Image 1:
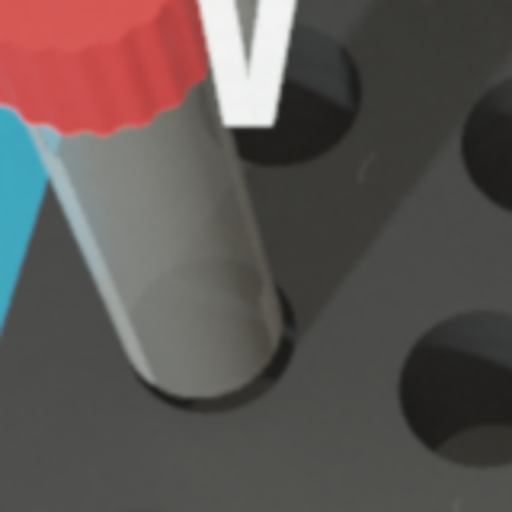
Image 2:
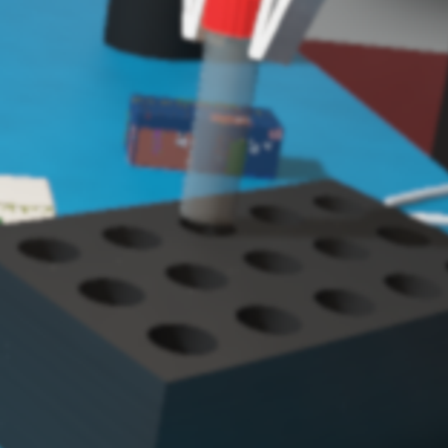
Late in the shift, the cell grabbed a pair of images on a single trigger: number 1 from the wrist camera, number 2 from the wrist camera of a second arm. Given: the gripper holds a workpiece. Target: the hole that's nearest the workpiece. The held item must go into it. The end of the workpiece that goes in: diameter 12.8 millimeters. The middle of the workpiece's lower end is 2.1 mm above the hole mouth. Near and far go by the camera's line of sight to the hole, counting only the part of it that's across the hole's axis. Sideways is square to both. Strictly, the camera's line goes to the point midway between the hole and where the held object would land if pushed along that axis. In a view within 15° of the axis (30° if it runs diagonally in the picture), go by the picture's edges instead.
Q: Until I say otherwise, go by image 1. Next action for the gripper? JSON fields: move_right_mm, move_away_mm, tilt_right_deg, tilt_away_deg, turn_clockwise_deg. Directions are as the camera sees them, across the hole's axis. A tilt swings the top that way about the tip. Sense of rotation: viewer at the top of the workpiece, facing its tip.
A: {"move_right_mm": 0.4, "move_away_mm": 0.4, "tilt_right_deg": 0, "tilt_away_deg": 0, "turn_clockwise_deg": 0}
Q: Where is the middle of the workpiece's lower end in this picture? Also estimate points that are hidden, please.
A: (204, 329)
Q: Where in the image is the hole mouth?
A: (211, 335)
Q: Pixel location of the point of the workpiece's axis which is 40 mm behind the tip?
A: (111, 70)
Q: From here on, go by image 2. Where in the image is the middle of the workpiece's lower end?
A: (207, 217)
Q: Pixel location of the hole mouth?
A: (207, 225)
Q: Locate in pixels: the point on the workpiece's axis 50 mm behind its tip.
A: (239, 10)
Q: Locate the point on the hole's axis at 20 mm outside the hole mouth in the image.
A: (220, 145)
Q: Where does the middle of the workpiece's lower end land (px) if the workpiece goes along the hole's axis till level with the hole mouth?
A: (205, 225)
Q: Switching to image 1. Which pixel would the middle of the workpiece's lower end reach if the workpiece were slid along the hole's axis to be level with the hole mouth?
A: (207, 340)
